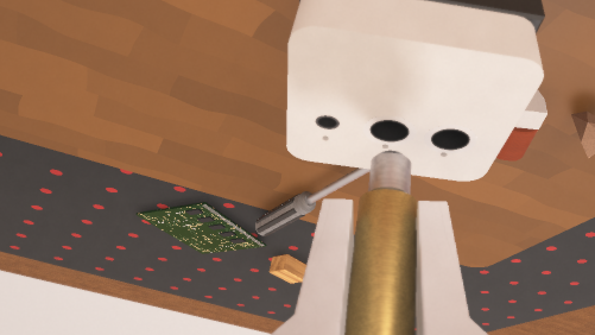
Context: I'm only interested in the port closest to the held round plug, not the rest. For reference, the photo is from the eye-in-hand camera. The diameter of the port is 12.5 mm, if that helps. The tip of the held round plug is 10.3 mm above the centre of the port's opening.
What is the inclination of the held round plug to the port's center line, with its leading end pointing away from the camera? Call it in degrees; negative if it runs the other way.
0

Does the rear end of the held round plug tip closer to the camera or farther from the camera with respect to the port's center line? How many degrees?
0°
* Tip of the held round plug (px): (391, 157)
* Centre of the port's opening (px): (389, 131)
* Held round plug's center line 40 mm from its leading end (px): (381, 308)
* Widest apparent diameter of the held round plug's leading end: 28 px
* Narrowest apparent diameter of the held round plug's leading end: 14 px
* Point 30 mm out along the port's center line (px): (382, 226)
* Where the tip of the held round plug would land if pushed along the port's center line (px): (393, 128)
